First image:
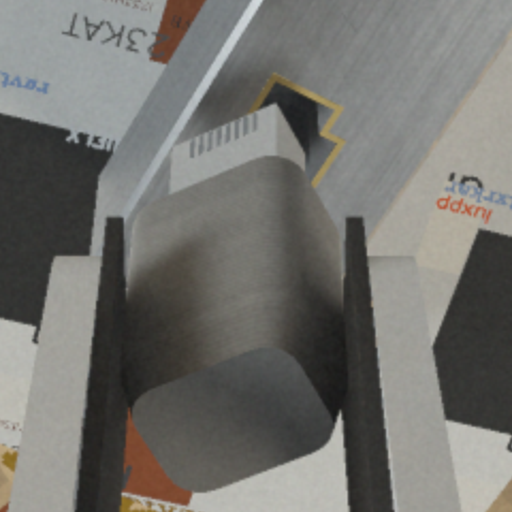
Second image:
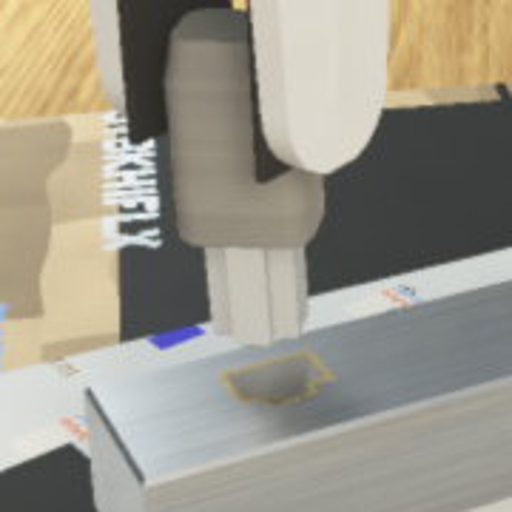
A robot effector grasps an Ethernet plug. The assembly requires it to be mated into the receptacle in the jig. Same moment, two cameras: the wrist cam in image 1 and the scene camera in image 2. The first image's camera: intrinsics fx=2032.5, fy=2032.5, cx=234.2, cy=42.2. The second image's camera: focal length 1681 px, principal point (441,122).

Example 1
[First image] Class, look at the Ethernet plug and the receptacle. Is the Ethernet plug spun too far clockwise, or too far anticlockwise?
clockwise
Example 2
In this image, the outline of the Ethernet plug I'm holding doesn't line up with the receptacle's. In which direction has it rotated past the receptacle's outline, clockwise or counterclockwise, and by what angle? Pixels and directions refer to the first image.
Clockwise, 34°.
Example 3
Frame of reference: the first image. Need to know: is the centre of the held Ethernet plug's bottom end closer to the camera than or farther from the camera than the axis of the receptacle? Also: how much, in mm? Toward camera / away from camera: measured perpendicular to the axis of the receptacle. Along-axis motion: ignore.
closer, 2.2 mm
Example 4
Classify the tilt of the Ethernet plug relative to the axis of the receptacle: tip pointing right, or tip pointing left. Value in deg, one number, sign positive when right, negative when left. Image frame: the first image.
1
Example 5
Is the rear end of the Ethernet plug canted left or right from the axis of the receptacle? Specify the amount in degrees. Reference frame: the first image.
left, 1°
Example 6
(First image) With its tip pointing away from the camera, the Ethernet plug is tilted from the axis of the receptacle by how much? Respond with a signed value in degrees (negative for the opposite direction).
-1
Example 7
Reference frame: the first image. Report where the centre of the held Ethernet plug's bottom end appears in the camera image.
(238,149)
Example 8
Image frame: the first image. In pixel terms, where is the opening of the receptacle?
(276,139)
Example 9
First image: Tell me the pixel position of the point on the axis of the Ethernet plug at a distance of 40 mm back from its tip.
(233,400)
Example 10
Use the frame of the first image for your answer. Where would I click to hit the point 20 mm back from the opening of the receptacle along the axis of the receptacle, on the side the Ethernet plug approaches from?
(280,245)
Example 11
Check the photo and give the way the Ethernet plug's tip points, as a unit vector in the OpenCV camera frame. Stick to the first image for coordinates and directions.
[0.01, -0.48, 0.88]
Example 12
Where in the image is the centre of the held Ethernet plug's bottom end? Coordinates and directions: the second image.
(261,325)
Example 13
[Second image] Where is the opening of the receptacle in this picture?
(276,376)
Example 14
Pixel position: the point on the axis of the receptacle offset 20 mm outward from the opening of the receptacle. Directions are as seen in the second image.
(269,242)
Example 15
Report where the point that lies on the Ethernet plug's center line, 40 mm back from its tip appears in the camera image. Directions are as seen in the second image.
(238,46)
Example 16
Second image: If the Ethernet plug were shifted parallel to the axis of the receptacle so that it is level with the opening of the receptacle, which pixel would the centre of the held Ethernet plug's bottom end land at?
(263,361)
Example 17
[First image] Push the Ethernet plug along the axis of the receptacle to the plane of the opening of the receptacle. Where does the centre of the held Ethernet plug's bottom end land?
(238,121)
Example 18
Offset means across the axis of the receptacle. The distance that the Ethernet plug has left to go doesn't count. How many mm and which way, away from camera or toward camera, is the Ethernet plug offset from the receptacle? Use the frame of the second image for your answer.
4.2 mm away from the camera.
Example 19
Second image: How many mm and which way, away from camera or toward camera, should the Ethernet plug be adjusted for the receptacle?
4.2 mm toward the camera.
